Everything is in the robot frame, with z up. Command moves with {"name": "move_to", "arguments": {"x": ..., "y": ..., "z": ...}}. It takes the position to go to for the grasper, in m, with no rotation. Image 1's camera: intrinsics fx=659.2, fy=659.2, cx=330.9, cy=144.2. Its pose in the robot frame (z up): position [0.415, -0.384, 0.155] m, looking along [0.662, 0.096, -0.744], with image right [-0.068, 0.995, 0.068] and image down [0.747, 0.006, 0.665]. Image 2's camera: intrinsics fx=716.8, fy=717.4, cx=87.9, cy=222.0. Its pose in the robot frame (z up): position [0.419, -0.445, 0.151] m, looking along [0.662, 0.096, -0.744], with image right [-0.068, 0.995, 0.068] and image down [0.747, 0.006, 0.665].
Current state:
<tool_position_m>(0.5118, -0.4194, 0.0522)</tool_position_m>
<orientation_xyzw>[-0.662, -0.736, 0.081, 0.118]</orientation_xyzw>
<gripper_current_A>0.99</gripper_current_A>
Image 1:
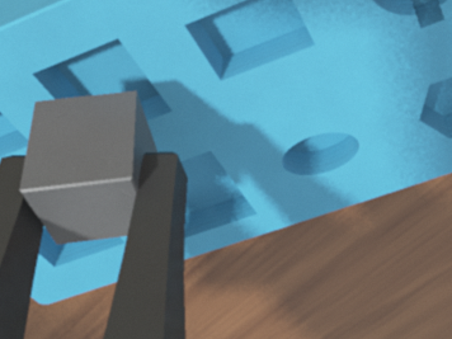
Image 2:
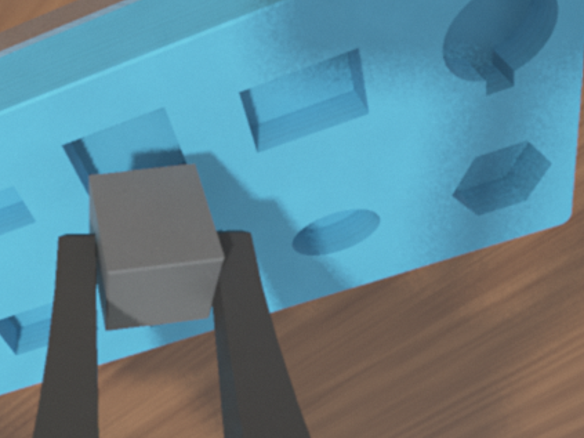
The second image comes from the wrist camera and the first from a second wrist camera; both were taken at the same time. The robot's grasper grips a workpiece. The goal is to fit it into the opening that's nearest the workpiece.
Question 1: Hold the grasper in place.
{"name": "move_to", "arguments": {"x": 0.5118, "y": -0.4194, "z": 0.0522}}
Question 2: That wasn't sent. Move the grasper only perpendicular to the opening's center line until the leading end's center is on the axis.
{"name": "move_to", "arguments": {"x": 0.5104, "y": -0.4201, "z": 0.0522}}
